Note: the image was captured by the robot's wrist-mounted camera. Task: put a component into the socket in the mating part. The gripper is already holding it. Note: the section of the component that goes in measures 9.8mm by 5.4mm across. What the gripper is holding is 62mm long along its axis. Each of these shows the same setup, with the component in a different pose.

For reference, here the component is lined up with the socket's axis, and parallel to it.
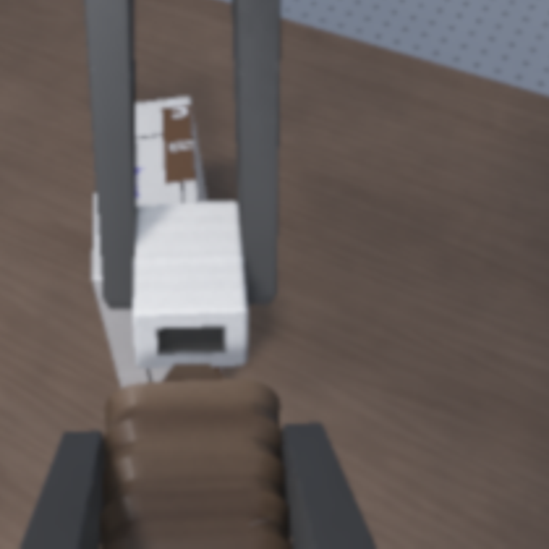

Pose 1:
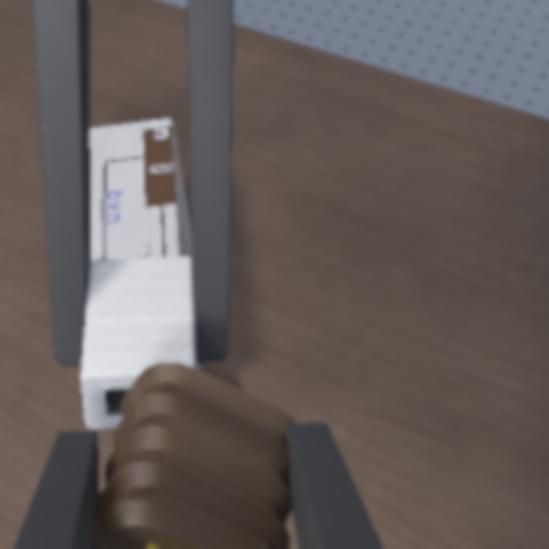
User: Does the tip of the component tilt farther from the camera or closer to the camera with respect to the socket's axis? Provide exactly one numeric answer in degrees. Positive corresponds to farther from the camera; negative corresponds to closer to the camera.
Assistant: 4.7
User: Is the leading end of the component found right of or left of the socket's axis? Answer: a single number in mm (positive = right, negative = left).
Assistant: 11.9
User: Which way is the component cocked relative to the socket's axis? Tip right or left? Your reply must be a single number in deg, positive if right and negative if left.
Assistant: 10.3
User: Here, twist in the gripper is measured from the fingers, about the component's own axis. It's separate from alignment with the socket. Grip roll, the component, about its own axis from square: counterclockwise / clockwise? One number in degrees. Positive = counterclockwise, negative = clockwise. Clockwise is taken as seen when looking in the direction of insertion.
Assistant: -26.6
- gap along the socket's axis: 0.7 mm

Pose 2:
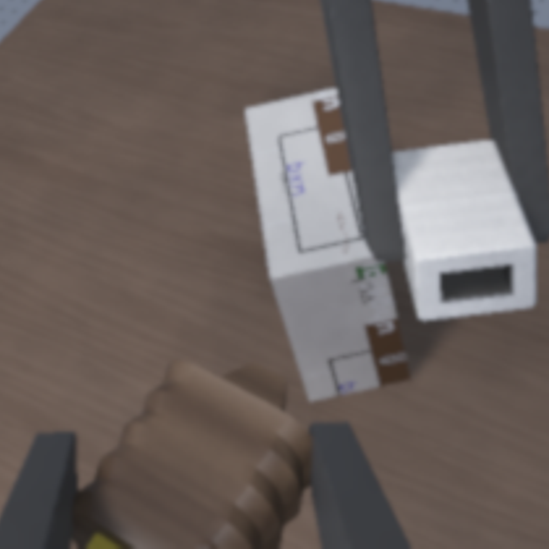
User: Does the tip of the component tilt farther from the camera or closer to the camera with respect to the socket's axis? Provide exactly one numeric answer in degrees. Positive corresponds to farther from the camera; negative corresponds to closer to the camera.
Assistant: -0.1
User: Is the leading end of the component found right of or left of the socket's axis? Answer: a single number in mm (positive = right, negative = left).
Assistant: -32.5
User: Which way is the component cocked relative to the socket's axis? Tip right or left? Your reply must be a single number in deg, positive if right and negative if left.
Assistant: 34.8
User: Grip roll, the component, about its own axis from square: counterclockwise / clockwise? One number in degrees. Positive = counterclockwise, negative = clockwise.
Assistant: 4.9
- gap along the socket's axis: 3.0 mm

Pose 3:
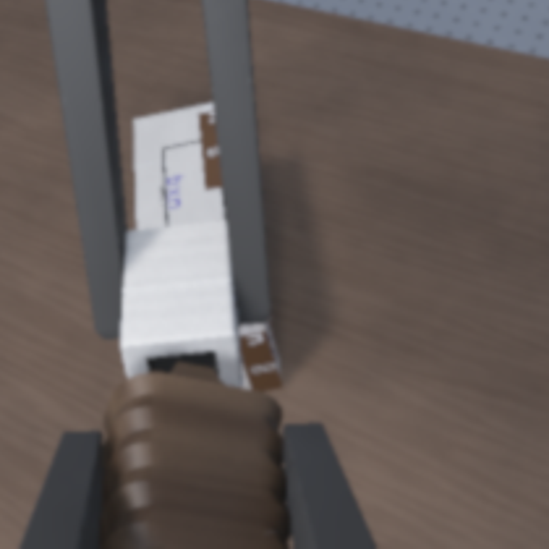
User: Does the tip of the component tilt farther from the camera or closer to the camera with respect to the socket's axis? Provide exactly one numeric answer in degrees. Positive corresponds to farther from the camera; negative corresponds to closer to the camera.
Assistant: 1.7
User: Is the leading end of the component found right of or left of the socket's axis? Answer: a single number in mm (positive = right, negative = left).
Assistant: 1.4
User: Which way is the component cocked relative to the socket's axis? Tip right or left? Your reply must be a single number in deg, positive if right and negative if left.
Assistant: 0.5
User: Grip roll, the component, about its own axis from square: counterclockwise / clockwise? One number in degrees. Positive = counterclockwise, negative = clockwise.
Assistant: -17.2
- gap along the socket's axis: 1.3 mm
